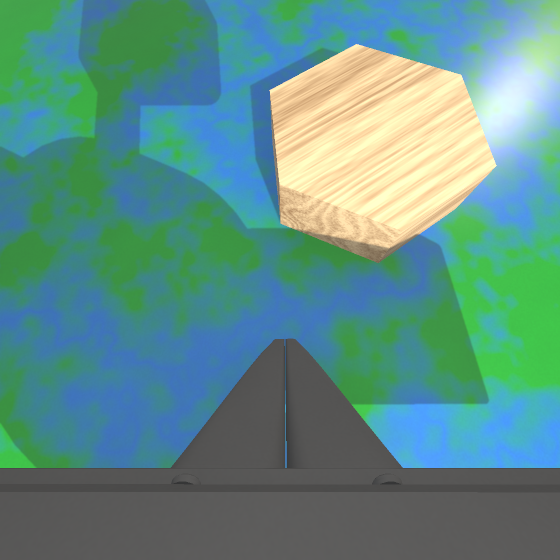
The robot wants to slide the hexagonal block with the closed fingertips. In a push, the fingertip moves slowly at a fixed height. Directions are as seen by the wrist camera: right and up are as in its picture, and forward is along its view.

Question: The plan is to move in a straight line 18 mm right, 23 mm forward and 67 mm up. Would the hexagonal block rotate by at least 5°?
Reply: Yes

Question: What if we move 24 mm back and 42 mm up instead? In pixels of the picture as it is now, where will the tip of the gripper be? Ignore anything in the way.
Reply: (286, 211)

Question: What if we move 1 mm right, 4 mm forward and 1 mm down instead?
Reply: (286, 345)

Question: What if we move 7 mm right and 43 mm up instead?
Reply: (303, 224)
